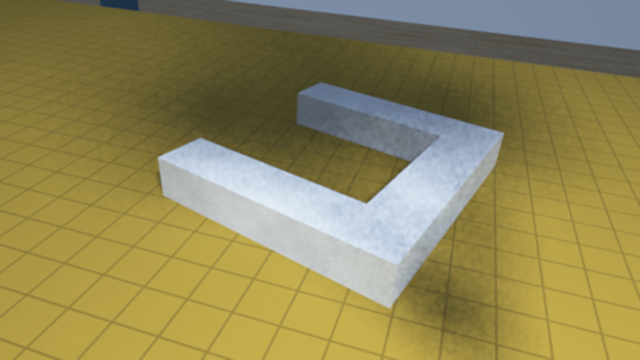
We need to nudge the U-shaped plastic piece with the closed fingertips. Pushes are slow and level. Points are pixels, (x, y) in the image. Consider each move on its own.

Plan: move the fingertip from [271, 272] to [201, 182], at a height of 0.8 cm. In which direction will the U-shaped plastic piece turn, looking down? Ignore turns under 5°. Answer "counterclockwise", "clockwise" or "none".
clockwise

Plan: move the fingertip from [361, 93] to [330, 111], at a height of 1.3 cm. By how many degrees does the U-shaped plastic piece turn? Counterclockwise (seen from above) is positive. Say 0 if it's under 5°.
11

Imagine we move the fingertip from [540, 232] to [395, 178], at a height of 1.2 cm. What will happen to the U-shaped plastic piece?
It slides along with almost no turn.

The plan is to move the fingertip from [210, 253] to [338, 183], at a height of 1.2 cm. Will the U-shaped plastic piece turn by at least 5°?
No.

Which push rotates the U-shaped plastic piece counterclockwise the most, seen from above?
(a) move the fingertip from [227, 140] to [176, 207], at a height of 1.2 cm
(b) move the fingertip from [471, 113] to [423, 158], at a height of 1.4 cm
(a)

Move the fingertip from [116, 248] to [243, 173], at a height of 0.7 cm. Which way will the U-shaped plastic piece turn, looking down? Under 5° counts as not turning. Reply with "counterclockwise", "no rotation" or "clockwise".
clockwise

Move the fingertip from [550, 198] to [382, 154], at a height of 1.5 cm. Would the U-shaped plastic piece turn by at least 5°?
Yes.

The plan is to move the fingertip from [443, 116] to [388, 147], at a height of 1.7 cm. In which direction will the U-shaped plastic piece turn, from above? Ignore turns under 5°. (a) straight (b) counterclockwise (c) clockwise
a

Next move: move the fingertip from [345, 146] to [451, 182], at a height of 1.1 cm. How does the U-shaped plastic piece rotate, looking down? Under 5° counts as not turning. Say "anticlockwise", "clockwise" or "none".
clockwise

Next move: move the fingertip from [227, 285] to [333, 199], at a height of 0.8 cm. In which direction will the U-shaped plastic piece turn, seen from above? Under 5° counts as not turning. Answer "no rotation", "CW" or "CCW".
no rotation
